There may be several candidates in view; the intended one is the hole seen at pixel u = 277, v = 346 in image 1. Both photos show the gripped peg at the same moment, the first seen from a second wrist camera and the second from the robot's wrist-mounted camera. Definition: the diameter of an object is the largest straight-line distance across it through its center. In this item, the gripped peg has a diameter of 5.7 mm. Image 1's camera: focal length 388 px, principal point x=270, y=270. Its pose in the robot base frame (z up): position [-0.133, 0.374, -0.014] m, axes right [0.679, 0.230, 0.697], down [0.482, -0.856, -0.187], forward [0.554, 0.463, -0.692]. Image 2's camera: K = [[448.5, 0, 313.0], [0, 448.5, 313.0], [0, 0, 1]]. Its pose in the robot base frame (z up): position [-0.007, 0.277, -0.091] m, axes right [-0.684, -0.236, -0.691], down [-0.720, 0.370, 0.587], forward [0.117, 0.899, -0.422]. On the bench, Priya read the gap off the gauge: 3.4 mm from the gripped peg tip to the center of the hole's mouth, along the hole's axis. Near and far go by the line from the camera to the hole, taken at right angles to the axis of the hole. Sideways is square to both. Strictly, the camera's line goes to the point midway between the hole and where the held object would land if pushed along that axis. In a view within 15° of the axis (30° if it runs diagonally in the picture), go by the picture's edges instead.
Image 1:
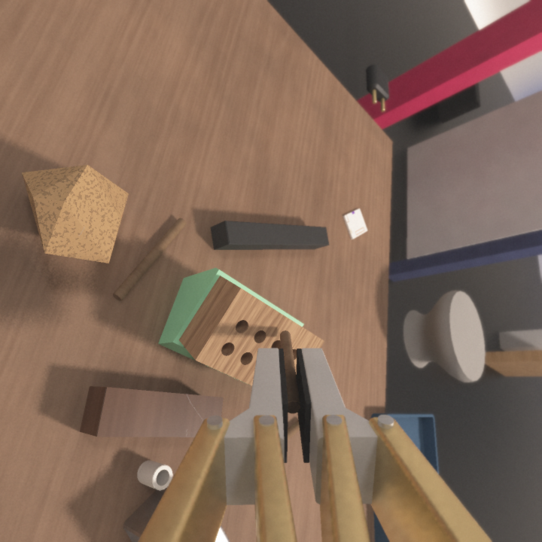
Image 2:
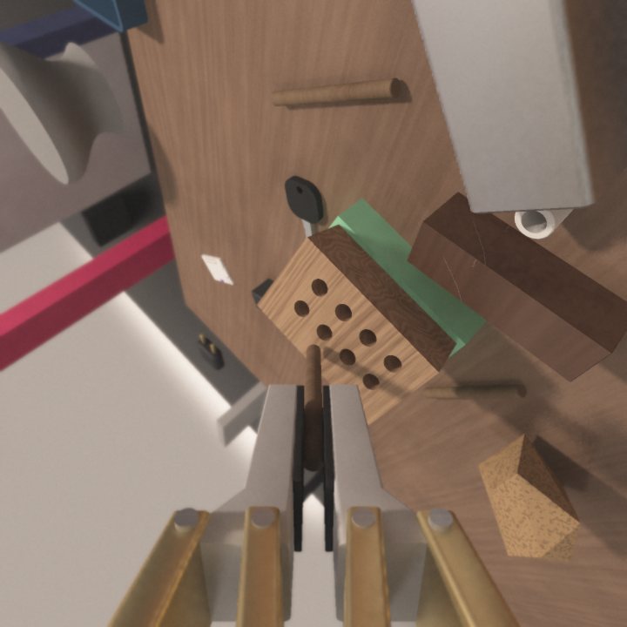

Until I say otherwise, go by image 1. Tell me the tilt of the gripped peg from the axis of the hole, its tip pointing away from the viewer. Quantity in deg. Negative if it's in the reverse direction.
+23

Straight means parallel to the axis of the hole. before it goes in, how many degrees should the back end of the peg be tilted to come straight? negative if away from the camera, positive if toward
-23°

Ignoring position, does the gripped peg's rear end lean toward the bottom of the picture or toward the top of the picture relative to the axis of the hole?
Down
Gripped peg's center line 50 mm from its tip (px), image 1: x=290, y=387
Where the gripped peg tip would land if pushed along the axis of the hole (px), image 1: x=281, y=332
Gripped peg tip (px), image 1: x=285, y=335
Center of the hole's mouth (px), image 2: x=324, y=332

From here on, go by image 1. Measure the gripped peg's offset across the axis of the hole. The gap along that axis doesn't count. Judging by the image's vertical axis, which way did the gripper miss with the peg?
Up

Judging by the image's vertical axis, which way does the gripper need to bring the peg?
Down
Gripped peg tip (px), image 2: x=313, y=350
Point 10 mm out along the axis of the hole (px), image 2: x=311, y=342
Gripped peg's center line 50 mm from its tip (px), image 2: x=313, y=431
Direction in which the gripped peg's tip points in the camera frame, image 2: [0.00, -0.41, 0.91]
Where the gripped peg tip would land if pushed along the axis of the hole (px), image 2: x=317, y=346

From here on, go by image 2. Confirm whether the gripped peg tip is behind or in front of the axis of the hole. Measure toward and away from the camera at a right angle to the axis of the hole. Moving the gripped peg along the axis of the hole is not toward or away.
Behind
